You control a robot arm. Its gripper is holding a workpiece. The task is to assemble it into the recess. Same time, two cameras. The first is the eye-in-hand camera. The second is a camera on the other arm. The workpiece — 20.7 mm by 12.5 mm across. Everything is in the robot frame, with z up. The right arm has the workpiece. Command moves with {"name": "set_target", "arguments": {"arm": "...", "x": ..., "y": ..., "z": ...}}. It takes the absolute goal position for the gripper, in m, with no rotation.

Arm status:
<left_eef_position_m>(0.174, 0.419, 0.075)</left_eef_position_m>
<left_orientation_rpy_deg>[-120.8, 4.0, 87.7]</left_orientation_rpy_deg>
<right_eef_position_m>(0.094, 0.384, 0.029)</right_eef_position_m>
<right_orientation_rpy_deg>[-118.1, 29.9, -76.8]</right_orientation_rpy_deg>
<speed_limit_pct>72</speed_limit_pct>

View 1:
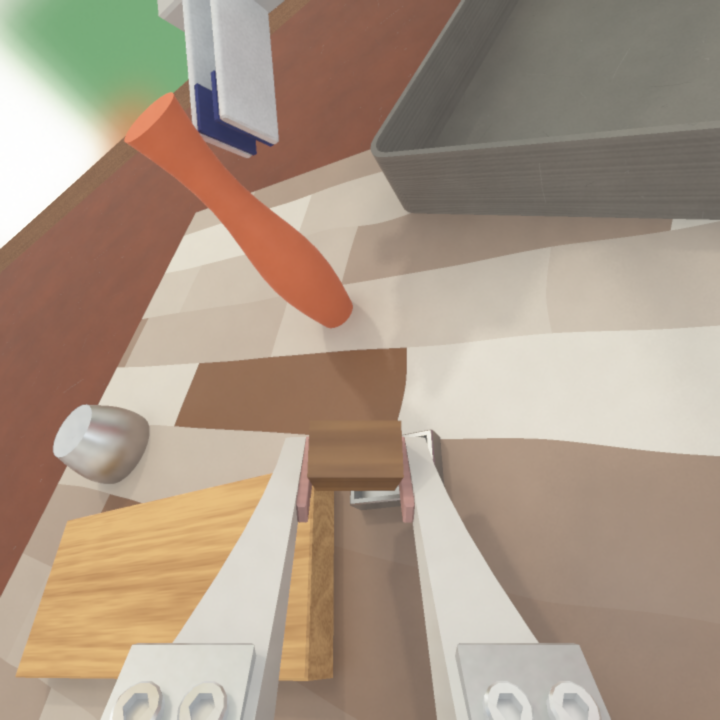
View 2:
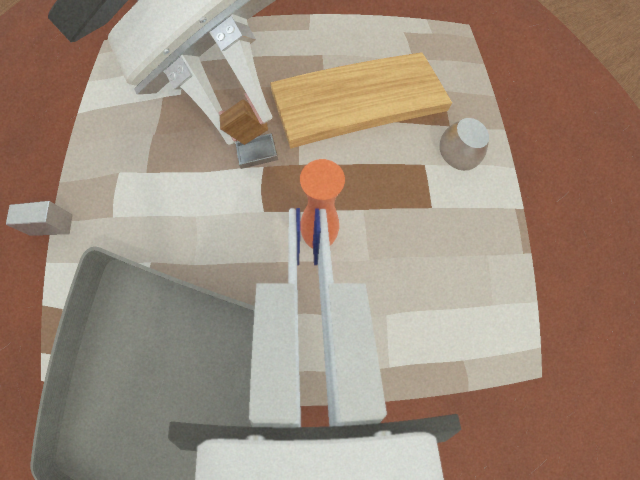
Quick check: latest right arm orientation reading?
[-118.1, 29.9, -76.8]
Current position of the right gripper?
(0.094, 0.384, 0.029)
